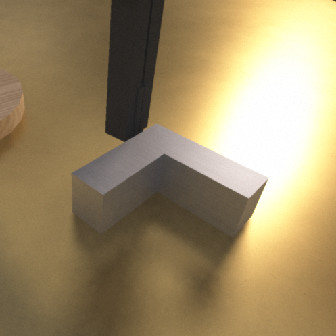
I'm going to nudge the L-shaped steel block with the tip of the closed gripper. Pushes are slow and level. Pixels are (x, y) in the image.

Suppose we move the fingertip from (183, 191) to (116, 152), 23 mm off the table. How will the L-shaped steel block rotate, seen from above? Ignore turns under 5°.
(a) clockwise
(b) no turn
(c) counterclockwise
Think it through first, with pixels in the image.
In the image, it goes mostly left.
The center of mass is at (162, 178). Projected to the push's height, it's at (164, 165).
The push's line passes below the center of mass.
Pushing left, below the center of mass, turns it clockwise.
Answer: a
